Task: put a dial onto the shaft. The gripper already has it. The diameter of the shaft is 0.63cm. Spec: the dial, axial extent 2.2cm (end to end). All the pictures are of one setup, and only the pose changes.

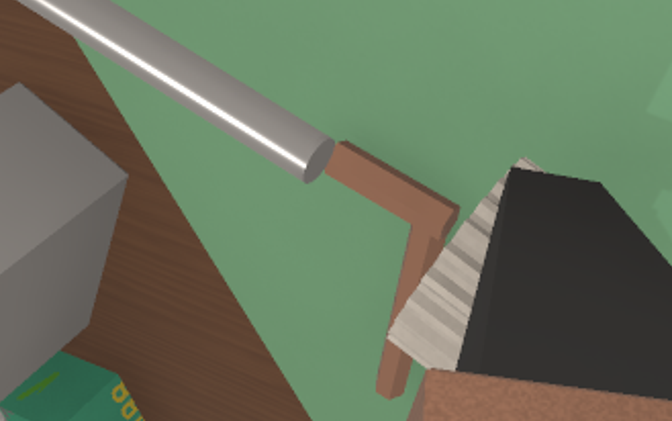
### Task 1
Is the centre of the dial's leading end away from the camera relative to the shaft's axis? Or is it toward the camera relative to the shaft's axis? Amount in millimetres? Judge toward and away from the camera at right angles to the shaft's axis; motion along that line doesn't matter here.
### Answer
0.0 mm

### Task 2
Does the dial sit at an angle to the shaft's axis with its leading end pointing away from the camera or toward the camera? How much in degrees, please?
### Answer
5° toward

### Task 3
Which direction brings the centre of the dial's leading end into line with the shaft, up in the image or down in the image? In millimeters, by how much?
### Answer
0.1 mm up

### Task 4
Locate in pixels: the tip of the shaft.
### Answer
(319, 161)

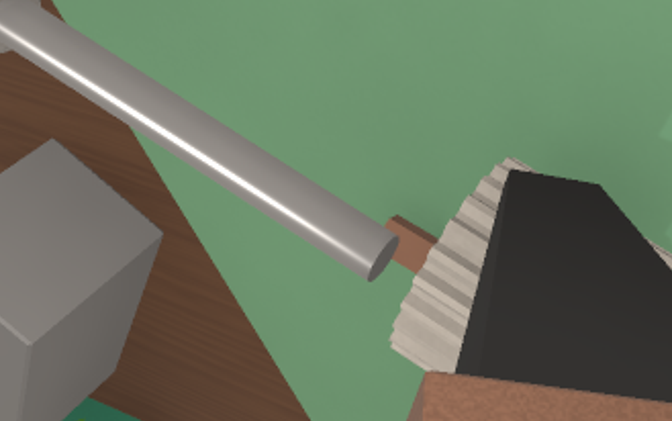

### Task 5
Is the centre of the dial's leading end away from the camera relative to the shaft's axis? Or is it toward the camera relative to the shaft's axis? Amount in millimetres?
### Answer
3.8 mm away

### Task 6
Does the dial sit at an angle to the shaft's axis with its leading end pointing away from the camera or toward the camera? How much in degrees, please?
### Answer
0°

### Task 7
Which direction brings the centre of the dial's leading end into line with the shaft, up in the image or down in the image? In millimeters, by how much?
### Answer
4.9 mm down

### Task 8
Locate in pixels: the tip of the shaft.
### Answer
(383, 259)

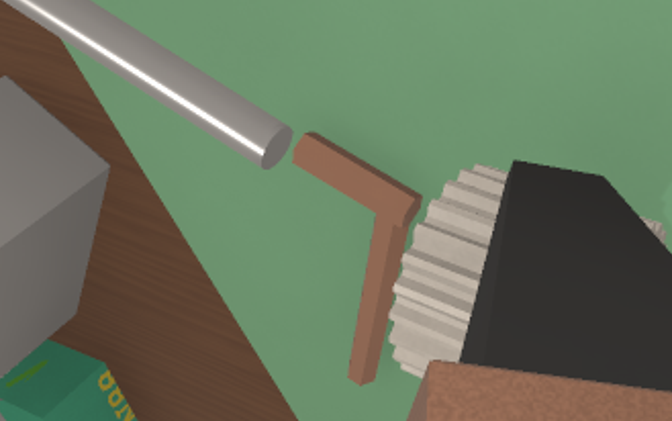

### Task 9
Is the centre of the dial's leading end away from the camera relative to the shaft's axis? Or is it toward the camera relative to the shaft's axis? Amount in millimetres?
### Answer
1.0 mm toward

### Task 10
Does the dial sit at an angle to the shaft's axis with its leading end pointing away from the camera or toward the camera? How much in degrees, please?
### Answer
14° away

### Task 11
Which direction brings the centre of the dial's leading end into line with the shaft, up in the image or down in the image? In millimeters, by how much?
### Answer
1.1 mm up

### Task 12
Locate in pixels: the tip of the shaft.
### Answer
(277, 148)

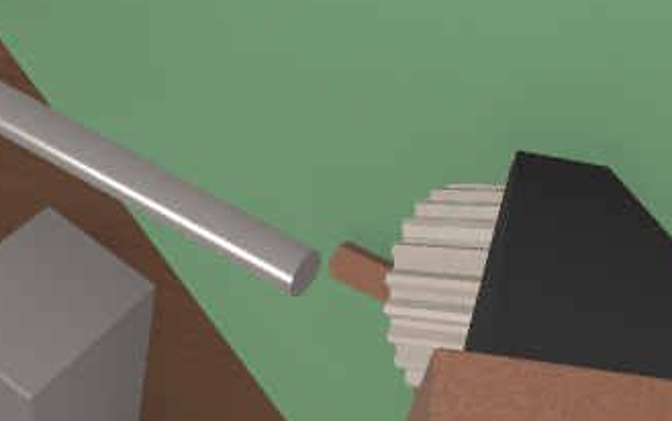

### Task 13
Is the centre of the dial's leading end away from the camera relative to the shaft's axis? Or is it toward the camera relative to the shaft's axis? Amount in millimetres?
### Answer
4.6 mm away

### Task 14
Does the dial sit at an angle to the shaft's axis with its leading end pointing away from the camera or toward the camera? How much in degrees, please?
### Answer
22° away

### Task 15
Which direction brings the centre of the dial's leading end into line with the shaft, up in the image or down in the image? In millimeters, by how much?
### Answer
6.4 mm down

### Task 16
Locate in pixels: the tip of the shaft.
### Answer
(306, 273)

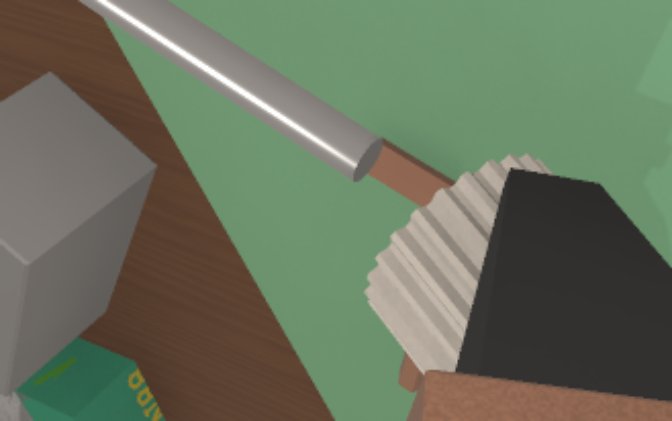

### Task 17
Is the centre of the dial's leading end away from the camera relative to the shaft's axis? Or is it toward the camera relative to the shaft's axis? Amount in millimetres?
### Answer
1.3 mm toward

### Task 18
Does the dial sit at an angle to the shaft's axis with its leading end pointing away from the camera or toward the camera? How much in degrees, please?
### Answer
14° away

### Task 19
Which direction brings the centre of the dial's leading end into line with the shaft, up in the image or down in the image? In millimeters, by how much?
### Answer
1.7 mm up

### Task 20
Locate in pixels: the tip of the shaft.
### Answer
(368, 160)
